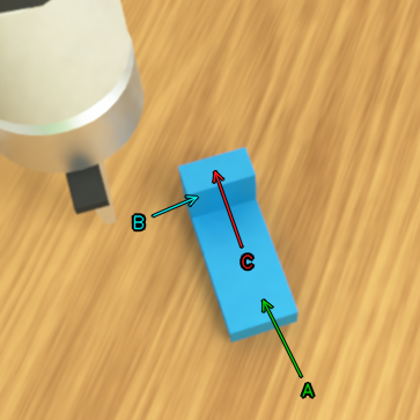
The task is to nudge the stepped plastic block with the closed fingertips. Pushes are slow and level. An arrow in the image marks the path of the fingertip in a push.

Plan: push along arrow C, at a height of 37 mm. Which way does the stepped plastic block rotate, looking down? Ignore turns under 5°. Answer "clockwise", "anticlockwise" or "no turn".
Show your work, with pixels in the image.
The push goes from (241, 246) to (215, 172).
In the image, it goes mostly up.
The center of mass is at (233, 236). Projected to the push's height, it's at (232, 220).
The push's line passes through the center of mass.
Pushing up, through the center of mass, slides it with almost no turn.
Answer: no turn
